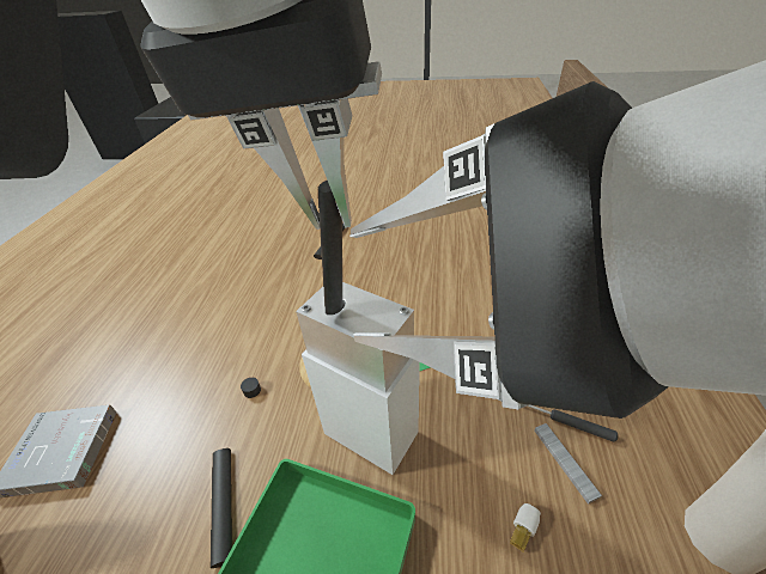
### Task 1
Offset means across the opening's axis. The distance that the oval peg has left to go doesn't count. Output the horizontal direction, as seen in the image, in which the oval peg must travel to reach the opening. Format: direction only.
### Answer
right

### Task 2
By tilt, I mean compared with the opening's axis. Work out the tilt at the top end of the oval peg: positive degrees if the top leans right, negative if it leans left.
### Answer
+5.5°

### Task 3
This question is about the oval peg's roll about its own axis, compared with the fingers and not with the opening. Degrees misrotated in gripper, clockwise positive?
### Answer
+25.2°

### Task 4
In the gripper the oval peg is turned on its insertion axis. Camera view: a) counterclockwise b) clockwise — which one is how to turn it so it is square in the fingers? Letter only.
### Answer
a

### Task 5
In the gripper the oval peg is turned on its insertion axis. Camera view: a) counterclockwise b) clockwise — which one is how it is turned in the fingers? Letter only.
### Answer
b

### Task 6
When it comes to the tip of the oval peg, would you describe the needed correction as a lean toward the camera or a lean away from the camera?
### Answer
Toward

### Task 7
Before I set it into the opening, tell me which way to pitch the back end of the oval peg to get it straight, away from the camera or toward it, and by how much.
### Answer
Away from the camera by 5.1°

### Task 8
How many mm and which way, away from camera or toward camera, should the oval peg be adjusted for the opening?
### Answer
6.6 mm away from the camera.

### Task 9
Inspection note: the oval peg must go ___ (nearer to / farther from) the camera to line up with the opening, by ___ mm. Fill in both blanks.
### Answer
Farther from, 6.6 mm

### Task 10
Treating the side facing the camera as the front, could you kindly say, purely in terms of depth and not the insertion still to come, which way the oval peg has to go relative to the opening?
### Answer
Toward the back
